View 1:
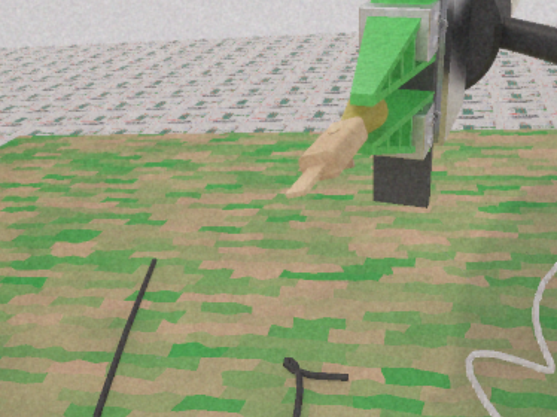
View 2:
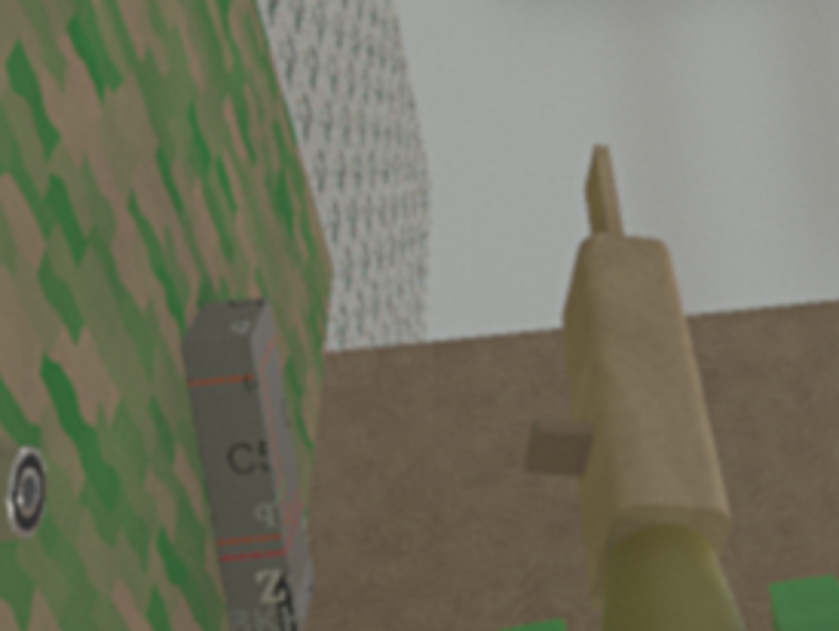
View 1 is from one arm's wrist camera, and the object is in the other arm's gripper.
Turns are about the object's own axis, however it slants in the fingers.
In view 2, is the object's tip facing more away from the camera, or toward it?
away

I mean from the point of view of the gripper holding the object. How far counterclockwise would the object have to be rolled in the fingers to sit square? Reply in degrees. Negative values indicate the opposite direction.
19

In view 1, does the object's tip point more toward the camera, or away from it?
toward
